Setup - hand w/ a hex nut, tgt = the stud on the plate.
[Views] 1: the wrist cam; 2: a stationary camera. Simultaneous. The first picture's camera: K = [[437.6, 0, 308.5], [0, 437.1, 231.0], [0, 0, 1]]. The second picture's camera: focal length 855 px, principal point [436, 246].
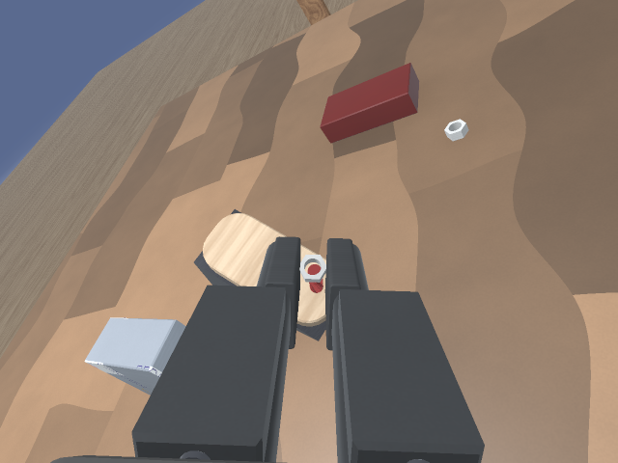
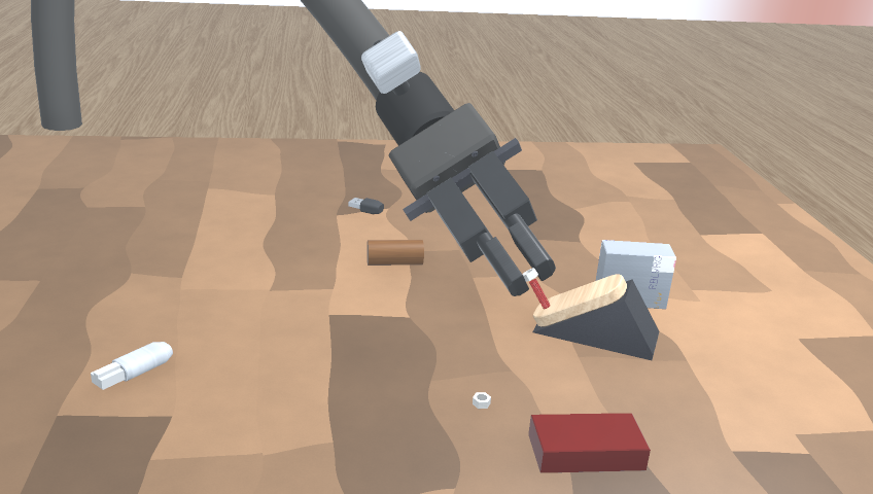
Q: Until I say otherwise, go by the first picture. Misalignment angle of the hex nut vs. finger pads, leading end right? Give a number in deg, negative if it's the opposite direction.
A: 2.3
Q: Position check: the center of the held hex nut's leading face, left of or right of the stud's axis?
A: Left
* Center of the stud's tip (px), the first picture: [314, 270]
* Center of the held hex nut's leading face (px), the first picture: [313, 270]
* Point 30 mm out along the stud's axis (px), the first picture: [311, 241]
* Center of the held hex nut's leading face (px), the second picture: [531, 277]
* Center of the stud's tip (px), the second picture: [532, 280]
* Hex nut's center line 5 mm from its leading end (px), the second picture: [528, 271]
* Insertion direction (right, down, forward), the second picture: [0.48, 0.85, 0.20]
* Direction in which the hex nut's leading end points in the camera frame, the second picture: [0.49, 0.86, 0.14]
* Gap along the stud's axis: 2.0 mm
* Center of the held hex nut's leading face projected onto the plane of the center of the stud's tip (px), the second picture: [533, 280]
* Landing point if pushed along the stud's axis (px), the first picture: [313, 272]
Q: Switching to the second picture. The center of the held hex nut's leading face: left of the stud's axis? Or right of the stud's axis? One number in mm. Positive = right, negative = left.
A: 0.5
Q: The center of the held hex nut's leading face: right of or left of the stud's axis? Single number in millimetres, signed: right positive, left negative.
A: 0.5
